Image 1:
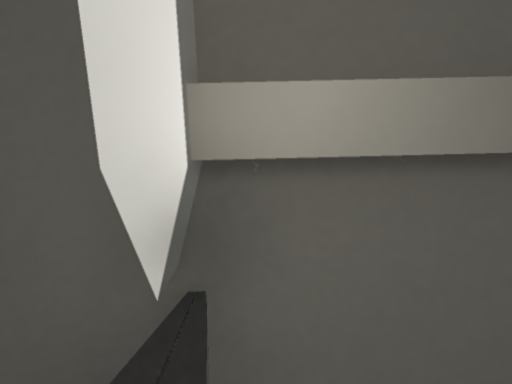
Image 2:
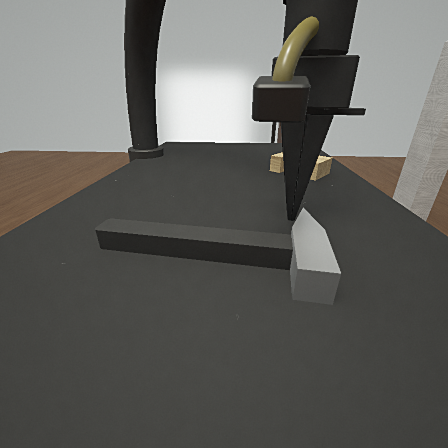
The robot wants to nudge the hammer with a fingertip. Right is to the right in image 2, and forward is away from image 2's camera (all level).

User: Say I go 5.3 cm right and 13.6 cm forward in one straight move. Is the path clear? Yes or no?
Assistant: Yes
